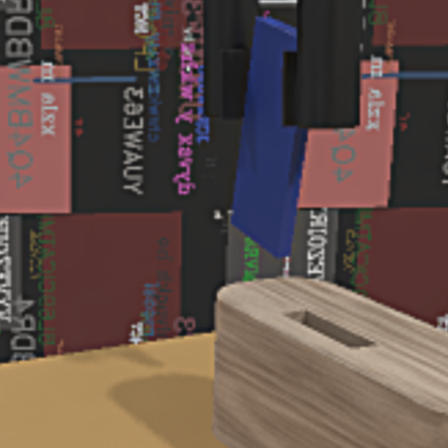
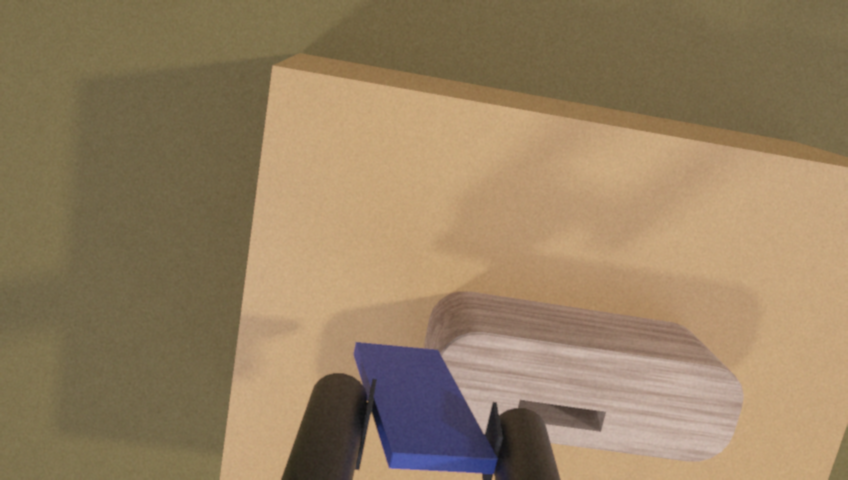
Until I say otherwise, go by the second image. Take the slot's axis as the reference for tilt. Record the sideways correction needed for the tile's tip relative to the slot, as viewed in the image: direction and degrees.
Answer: Right, 8°
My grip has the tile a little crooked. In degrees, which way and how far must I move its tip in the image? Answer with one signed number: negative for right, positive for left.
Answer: -8°
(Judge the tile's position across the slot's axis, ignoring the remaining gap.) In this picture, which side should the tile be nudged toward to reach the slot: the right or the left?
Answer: It should be nudged toward the right.
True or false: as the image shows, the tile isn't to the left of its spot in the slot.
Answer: False
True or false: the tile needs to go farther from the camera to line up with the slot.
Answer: True
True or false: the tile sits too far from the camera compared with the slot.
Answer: False
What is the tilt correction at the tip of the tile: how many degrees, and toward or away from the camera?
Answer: 5° away from the camera
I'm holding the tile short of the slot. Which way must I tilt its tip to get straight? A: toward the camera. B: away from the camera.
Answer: B
